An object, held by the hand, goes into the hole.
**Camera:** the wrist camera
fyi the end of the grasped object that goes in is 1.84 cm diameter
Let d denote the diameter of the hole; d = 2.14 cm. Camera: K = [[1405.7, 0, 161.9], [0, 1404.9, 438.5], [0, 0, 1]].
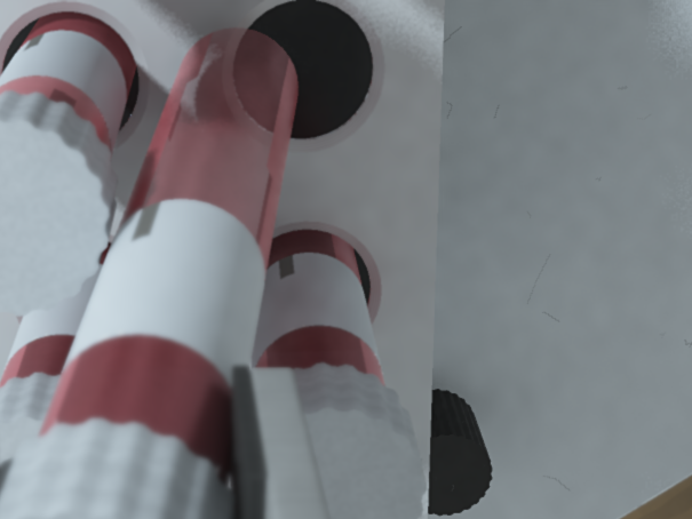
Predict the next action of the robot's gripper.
Tilt the object's back end 6° to the right and 8° toward the top of the picture, pivoting on its tip. Move the object 10 mm to the right and 1 mm toward the top of the picture. Then slide it straight in.
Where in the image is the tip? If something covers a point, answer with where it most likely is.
(237, 85)
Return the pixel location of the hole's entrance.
(303, 73)
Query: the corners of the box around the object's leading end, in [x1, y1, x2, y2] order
[183, 31, 292, 136]
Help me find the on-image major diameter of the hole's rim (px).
144 px
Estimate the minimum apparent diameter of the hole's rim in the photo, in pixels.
138 px
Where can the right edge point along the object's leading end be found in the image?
(292, 88)
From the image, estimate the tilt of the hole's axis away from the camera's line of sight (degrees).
13°
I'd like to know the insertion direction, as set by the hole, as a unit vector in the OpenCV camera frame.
[0.04, -0.45, 0.89]
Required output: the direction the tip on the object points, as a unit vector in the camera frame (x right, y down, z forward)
[0.14, -0.57, 0.81]
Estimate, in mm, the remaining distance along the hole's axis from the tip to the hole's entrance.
Hard to tell from nearly end-on: probably 0 to 22 mm. A look from the side would help.
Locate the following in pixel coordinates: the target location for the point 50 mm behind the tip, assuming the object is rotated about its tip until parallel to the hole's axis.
(239, 180)
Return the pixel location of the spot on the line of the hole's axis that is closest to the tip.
(304, 77)
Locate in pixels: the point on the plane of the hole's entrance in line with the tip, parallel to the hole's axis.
(237, 80)
